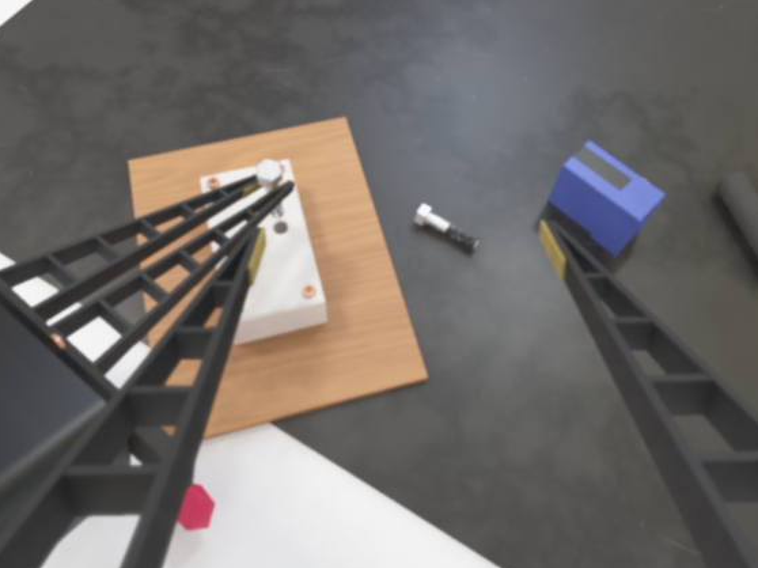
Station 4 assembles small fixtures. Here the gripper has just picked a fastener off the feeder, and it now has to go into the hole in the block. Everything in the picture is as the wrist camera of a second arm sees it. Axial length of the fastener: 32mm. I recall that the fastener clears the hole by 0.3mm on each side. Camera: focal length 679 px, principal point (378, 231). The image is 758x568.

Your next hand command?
It's lined up and straight, so push it straight in.
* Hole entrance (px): (280, 227)
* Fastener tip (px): (277, 213)
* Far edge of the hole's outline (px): (279, 220)
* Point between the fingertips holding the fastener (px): (283, 178)
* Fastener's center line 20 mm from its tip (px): (272, 186)
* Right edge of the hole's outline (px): (288, 225)
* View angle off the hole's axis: 31°
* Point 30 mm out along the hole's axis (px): (272, 189)
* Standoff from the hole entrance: 12 mm
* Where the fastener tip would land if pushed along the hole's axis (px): (280, 227)
